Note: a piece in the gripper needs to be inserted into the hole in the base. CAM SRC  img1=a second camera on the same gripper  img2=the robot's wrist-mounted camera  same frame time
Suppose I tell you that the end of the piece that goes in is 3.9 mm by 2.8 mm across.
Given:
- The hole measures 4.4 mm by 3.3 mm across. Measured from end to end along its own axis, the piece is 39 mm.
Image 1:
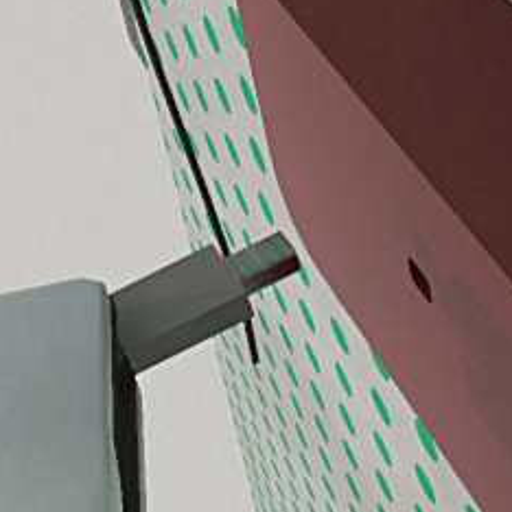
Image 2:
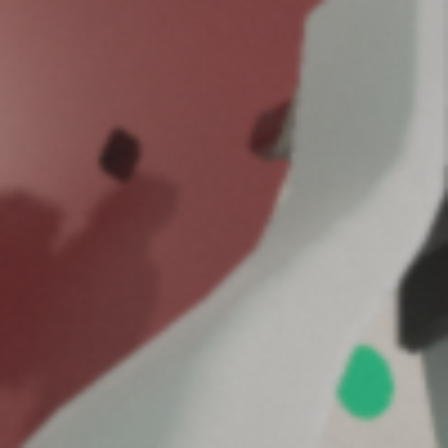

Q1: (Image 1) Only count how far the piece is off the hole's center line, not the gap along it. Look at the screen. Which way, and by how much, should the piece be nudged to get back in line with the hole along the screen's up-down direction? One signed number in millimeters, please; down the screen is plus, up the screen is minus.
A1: +7 mm

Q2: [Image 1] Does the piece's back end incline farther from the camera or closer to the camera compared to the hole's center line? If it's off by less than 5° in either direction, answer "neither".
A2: neither

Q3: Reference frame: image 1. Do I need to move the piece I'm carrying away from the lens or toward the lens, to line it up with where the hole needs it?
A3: I need to move it away from the lens.

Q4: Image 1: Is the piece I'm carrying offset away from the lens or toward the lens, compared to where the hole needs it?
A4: It's offset toward the lens.

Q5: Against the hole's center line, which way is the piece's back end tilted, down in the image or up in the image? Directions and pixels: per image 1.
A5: down

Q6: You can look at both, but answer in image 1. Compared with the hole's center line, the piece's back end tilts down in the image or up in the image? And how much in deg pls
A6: down, 3°

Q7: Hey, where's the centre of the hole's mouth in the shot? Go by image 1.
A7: [419, 280]

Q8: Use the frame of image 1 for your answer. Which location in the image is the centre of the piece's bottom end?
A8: [290, 250]

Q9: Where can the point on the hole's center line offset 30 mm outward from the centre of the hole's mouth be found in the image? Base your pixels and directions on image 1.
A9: [111, 412]

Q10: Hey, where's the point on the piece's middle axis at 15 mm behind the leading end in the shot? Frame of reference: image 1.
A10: [136, 326]

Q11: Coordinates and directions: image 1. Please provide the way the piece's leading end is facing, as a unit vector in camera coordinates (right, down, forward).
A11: [0.89, -0.45, -0.02]

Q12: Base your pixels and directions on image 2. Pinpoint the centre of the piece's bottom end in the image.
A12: [265, 138]

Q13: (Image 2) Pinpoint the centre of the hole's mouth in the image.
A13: [120, 155]

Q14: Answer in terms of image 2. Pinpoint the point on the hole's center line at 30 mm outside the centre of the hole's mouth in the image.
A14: [346, 45]

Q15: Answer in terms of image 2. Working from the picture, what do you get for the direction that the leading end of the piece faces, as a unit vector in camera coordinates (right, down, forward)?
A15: [-0.63, 0.27, 0.73]

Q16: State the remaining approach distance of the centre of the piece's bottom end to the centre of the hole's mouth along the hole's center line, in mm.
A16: 10 mm

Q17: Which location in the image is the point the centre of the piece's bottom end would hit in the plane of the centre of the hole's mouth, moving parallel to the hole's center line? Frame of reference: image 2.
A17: [196, 168]

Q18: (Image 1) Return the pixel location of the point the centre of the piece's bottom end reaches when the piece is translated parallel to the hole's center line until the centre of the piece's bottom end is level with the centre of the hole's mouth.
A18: [396, 204]
